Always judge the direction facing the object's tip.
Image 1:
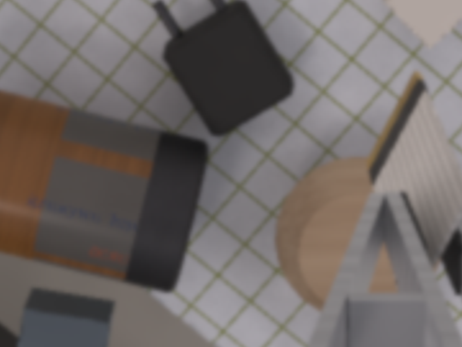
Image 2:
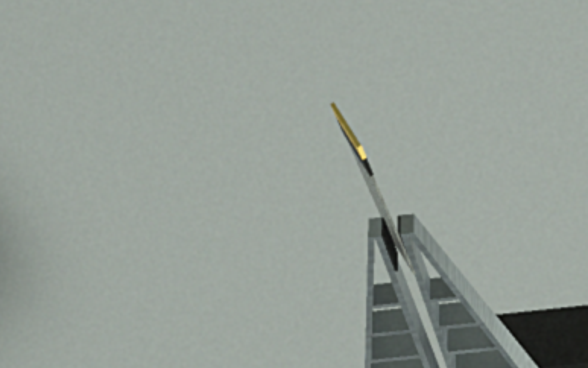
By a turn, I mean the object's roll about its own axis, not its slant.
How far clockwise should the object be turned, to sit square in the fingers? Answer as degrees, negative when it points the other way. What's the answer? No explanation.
+26

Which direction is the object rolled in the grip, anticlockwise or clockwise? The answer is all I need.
Anticlockwise
